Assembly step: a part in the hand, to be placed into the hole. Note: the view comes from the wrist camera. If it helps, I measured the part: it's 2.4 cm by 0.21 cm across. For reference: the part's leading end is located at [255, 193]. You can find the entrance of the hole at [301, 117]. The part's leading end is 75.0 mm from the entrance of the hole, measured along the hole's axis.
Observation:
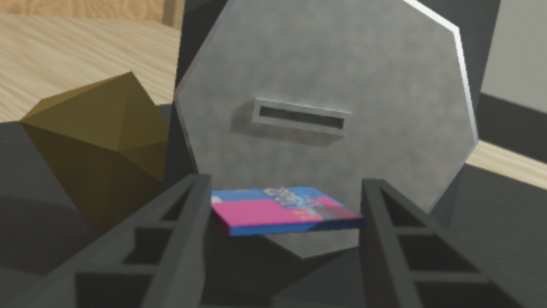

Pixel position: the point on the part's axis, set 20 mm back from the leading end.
[280, 212]
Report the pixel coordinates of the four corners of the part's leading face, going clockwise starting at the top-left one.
[197, 191], [310, 186], [310, 196], [197, 201]
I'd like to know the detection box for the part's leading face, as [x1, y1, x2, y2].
[197, 186, 310, 201]
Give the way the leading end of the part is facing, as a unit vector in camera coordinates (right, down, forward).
[-0.29, -0.12, 0.95]
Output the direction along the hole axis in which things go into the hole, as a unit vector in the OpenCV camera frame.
[-0.01, -0.27, 0.96]
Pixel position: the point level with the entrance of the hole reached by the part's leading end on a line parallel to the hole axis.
[265, 110]
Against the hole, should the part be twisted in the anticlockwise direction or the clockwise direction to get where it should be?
clockwise
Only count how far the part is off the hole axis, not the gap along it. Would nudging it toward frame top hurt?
Yes
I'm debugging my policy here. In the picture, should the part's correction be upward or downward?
Downward
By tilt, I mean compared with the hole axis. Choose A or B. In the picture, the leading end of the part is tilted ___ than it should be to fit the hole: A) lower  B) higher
A
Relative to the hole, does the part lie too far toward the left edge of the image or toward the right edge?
It lies too far toward the left edge.
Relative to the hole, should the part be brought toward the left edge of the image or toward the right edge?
It should be brought toward the right edge.
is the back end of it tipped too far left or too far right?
right
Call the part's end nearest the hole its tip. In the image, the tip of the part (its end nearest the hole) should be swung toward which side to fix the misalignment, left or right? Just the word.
right
